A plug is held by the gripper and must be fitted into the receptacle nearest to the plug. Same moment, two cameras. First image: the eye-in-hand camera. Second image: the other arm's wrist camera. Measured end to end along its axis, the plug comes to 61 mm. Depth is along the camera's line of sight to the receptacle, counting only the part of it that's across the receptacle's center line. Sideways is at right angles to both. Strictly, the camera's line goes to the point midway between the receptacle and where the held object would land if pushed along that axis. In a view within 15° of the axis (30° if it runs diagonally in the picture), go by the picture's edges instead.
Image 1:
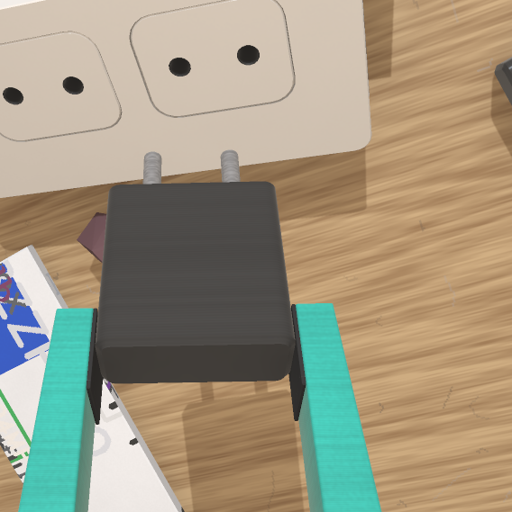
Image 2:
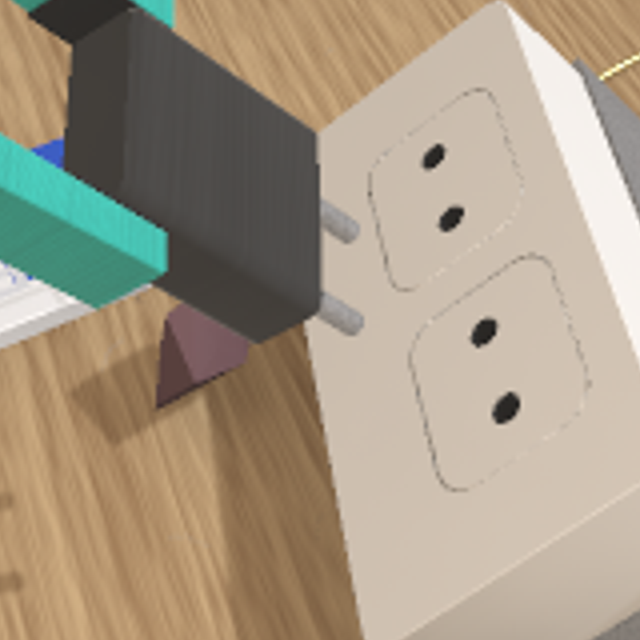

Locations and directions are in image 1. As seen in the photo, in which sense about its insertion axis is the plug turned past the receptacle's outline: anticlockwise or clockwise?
clockwise

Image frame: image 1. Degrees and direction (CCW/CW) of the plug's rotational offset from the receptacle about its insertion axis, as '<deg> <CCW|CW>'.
13 CW

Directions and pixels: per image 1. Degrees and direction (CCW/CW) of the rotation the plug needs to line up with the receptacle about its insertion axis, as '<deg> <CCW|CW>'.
13 CCW

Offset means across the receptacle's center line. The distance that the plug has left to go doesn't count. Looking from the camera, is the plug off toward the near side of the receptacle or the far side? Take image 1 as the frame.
Far side

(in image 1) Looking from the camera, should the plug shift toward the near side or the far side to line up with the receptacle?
Near side

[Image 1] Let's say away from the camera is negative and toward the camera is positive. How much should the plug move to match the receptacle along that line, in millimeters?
+6.6 mm

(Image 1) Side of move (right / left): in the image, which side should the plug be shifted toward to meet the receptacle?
Right

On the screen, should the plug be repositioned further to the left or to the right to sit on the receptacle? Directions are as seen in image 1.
It should be repositioned further to the right.

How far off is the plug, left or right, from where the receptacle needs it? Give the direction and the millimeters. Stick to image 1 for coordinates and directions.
2.9 mm left

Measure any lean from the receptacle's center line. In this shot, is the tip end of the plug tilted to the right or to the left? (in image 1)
It's tilted to the left.
